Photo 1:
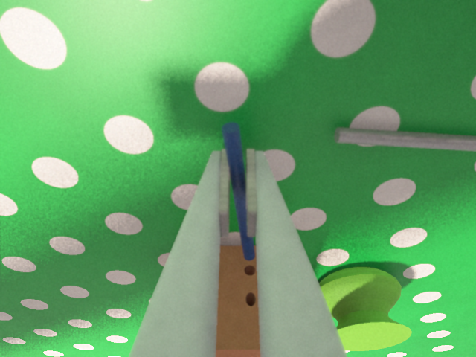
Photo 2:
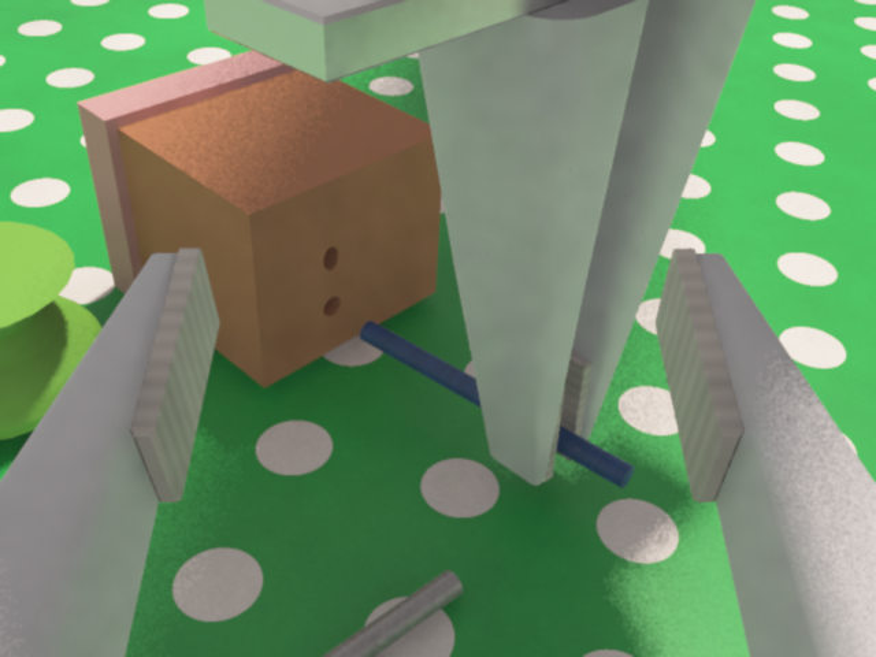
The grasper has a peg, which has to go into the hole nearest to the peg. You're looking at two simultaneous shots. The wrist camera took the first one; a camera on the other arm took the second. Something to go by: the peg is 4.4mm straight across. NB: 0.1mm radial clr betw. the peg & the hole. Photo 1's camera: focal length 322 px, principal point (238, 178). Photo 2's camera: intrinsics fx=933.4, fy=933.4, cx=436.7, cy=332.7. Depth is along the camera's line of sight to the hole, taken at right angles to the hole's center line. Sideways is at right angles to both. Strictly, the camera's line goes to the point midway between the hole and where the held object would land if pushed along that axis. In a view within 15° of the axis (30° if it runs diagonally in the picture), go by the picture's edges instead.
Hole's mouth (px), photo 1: (249, 270)
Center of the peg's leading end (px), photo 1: (249, 255)
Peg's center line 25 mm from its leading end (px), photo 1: (243, 214)
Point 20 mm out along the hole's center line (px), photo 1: (251, 242)
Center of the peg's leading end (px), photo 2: (367, 330)
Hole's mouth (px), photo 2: (332, 306)
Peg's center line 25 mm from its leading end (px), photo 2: (465, 386)
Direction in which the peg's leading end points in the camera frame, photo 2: [-0.78, -0.42, 0.46]
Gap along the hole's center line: 10.2 mm
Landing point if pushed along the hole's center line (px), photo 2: (333, 307)
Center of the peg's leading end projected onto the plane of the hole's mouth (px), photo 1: (248, 269)
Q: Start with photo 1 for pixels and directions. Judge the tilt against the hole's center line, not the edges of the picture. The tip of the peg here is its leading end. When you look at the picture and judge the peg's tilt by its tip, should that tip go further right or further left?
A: The tip should go further left.
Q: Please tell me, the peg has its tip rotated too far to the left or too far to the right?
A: Too far to the right.
